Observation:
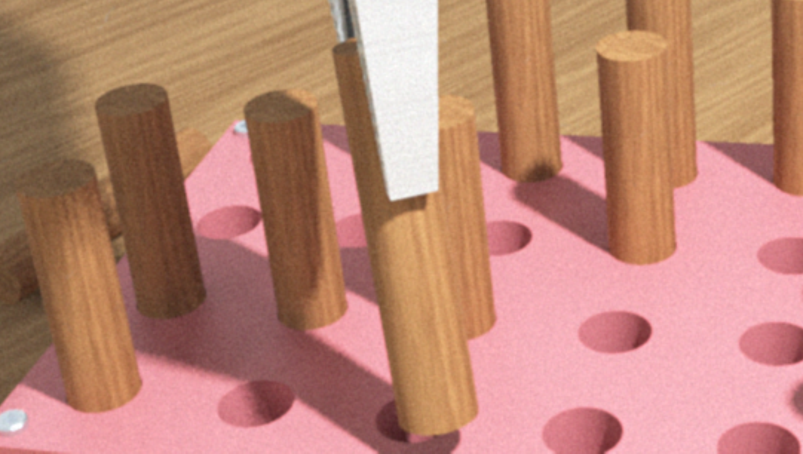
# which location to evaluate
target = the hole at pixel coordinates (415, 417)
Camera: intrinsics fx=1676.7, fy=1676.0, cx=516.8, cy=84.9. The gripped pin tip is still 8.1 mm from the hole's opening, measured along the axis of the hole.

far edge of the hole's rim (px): (412, 393)
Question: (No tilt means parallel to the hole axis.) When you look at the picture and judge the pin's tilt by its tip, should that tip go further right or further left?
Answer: The tip should go further left.
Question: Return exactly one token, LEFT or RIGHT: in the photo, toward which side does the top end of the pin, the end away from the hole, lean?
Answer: LEFT
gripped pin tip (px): (439, 415)
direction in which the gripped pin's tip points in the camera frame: [0.14, 0.95, 0.27]
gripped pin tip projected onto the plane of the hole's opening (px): (443, 453)
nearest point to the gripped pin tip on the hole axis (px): (410, 380)
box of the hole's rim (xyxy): [375, 393, 454, 442]
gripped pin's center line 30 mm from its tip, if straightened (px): (420, 266)
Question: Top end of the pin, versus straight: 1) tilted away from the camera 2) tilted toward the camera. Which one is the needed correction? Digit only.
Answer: 2
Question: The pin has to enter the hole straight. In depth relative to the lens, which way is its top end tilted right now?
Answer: Away from the lens
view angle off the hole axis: 53°
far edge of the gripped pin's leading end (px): (436, 397)
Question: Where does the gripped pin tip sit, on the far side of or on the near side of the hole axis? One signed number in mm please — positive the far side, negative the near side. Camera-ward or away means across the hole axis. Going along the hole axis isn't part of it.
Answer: -11.2
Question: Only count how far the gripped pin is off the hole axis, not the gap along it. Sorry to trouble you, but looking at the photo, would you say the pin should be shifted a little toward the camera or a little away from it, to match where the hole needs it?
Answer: away
